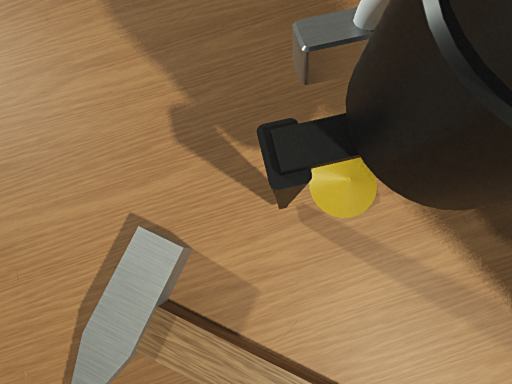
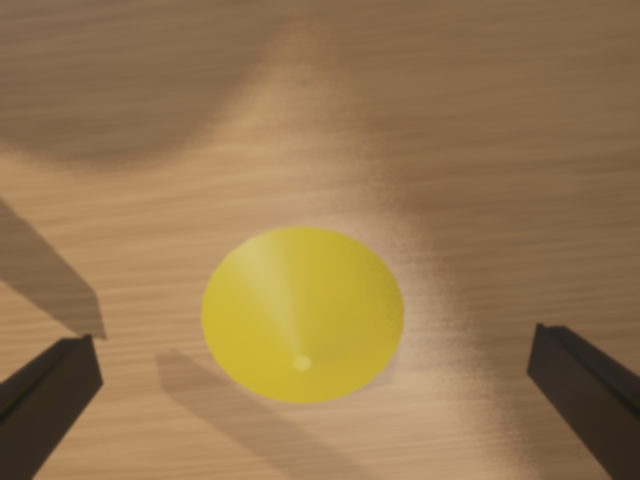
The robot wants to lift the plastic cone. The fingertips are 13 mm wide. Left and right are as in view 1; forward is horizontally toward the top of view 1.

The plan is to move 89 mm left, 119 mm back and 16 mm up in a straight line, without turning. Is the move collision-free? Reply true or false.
false
